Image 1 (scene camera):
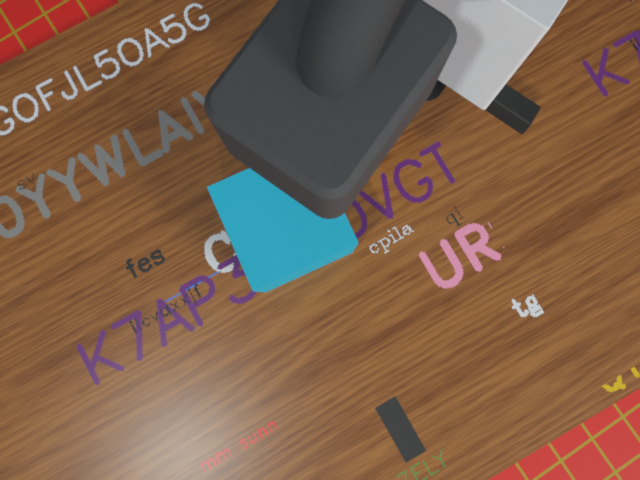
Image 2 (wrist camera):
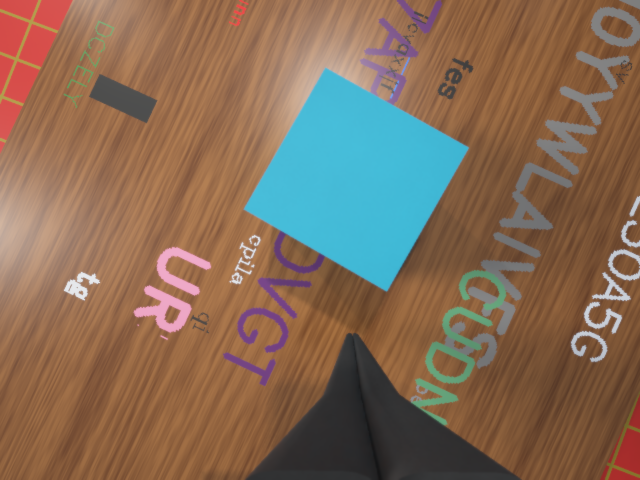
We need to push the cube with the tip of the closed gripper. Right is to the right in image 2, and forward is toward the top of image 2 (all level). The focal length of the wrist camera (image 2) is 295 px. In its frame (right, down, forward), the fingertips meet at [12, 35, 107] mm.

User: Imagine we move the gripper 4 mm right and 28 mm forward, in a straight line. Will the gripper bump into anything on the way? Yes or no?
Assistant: Yes

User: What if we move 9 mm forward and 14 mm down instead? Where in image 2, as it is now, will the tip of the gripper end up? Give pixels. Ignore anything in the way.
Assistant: [347, 304]
